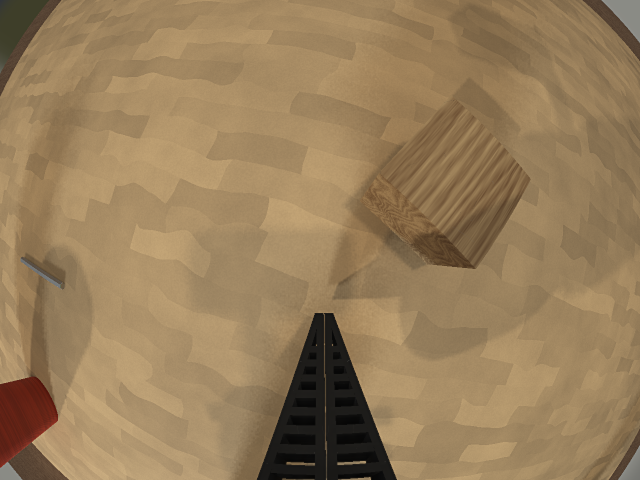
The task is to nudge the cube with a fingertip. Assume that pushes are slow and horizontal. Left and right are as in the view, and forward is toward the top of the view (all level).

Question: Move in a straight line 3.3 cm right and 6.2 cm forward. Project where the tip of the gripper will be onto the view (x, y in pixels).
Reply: (401, 166)

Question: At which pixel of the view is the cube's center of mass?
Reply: (441, 189)

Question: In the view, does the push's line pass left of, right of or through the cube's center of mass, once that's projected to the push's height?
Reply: Left of it

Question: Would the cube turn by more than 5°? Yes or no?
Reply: Yes

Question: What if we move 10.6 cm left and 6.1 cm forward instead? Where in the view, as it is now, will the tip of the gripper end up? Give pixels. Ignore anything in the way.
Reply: (118, 181)

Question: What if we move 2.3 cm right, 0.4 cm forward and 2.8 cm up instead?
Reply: (399, 323)

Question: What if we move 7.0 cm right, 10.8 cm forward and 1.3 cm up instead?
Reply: (470, 76)
